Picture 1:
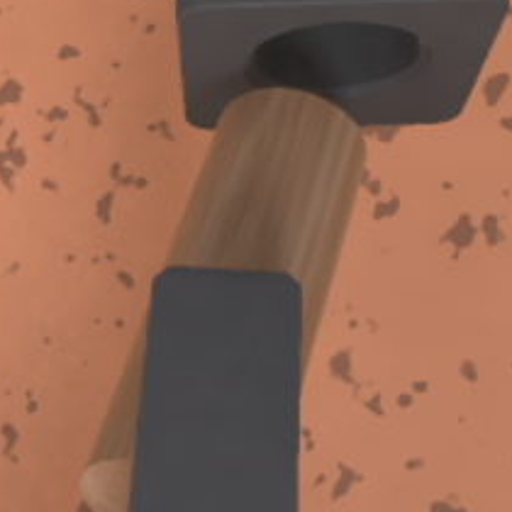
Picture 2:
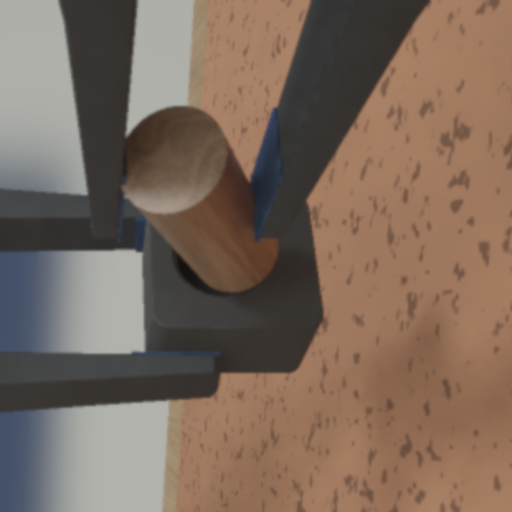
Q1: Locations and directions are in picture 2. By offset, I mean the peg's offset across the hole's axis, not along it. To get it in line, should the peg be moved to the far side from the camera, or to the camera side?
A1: To the far side from the camera, 6.0 mm.

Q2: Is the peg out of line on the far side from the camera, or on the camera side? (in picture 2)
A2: On the camera side, 6.0 mm.

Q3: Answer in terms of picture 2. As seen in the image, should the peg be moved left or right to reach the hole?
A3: Left

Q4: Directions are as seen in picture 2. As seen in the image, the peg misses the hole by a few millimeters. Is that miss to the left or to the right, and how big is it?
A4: To the right, 2.7 mm

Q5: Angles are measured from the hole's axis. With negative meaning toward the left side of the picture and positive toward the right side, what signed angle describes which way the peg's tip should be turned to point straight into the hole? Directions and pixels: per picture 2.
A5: -16°

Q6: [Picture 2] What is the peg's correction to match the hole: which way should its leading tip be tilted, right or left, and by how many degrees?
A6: Left, 16 degrees

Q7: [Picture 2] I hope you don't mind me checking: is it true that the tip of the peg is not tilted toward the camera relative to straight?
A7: Yes
